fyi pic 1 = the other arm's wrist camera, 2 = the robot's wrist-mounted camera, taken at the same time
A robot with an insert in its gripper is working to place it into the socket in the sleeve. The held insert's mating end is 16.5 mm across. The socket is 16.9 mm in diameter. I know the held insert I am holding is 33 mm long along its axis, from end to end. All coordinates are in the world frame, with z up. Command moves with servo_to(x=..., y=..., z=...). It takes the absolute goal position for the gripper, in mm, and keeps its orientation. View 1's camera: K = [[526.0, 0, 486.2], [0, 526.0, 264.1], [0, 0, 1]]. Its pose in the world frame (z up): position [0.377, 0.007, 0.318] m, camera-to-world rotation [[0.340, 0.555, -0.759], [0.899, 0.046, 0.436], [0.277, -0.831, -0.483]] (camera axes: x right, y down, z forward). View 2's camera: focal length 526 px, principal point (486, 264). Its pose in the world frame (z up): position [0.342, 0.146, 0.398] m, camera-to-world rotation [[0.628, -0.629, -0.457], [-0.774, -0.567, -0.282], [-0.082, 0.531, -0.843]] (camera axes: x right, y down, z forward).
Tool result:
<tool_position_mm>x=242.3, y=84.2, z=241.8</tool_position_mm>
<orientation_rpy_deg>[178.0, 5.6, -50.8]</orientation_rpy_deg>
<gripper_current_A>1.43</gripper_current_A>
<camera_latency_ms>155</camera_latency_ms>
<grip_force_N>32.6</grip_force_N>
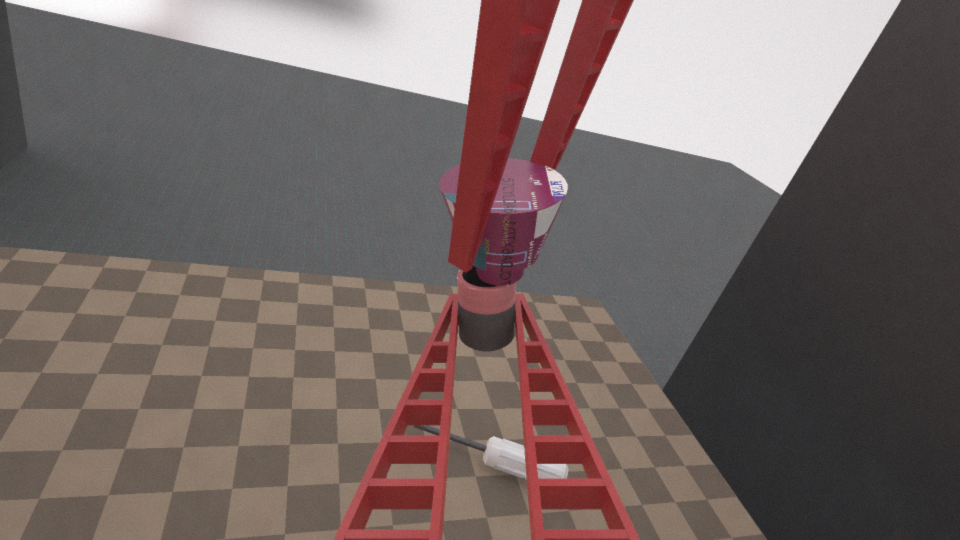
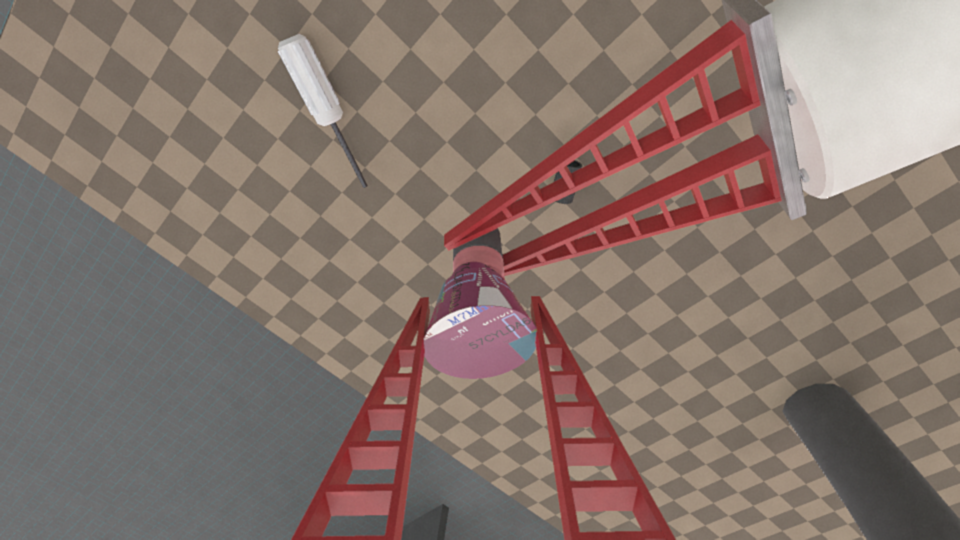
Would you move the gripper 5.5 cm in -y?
servo_to(x=242.3, y=29.2, z=241.8)

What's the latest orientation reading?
[178.0, 5.6, -50.8]

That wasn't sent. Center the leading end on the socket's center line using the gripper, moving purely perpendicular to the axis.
servo_to(x=241.0, y=79.9, z=240.5)
